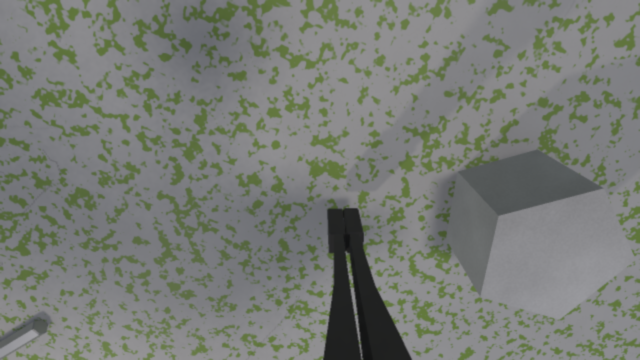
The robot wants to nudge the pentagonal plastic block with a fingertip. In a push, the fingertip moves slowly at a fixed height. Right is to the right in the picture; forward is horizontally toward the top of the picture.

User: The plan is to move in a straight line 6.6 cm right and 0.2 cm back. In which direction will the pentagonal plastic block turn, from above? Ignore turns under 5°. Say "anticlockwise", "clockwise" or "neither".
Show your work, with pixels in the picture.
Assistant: The push goes from (342, 217) to (494, 220).
In the picture, it goes mostly right.
The center of mass is at (525, 229). Projected to the push's height, it's at (516, 220).
The push's line passes through the center of mass.
Pushing right, through the center of mass, slides it with almost no turn.
Answer: neither

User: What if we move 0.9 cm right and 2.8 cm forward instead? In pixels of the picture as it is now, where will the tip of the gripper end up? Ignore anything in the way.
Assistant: (367, 155)

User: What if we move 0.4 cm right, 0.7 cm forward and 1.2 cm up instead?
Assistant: (354, 216)

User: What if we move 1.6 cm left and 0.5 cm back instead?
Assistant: (305, 228)
